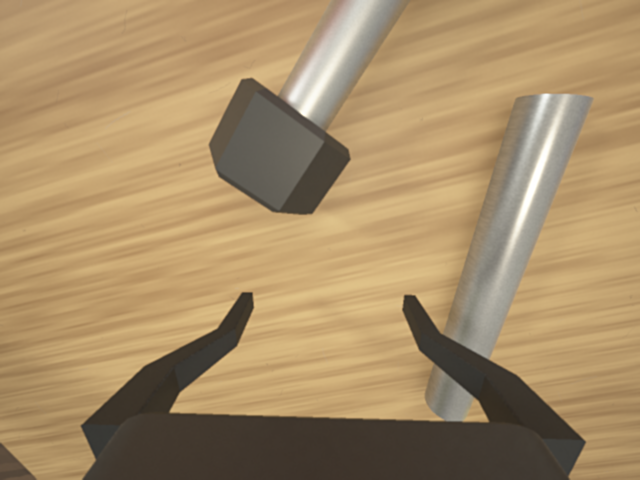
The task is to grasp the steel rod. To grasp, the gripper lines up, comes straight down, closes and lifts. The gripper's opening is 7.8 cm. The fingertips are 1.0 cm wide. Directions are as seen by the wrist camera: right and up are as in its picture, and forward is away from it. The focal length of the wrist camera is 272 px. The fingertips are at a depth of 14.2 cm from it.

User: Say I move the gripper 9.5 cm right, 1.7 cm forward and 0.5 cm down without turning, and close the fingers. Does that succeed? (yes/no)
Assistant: no
